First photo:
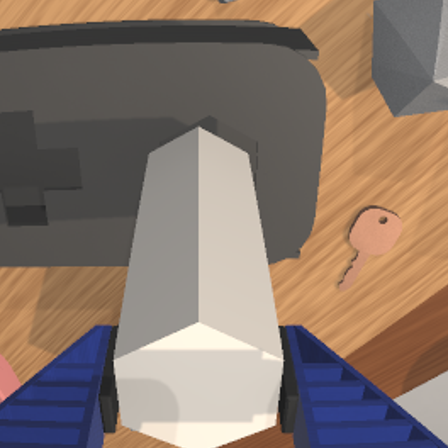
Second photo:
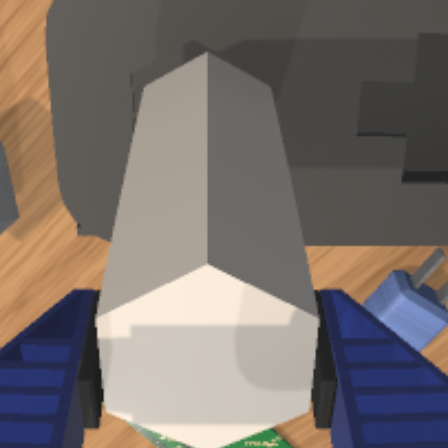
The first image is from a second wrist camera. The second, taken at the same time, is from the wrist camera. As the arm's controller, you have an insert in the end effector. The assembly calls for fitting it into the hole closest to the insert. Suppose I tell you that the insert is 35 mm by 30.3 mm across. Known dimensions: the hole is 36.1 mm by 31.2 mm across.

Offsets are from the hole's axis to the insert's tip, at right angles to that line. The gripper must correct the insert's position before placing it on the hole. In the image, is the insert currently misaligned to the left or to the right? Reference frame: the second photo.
To the right
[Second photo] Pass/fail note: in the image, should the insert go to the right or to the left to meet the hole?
To the left
